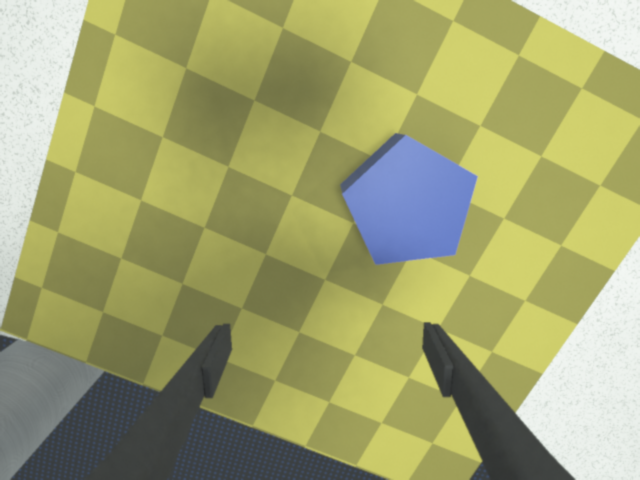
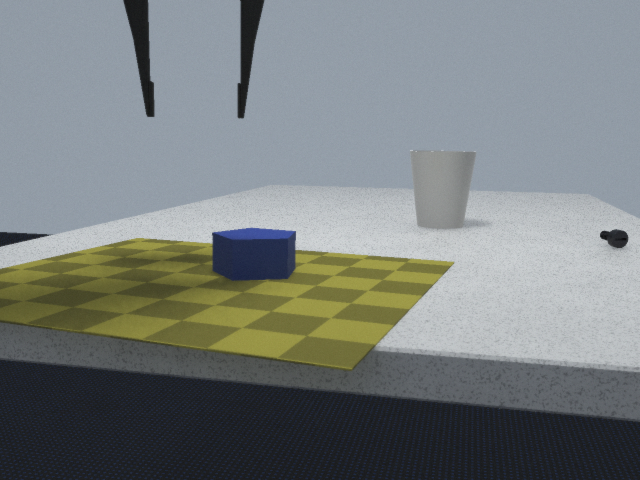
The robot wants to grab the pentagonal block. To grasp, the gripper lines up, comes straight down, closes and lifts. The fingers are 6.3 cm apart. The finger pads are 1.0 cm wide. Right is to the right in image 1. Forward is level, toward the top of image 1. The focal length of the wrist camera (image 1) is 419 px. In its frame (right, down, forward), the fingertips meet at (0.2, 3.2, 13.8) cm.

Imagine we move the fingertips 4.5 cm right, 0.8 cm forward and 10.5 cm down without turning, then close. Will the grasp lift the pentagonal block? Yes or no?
Yes
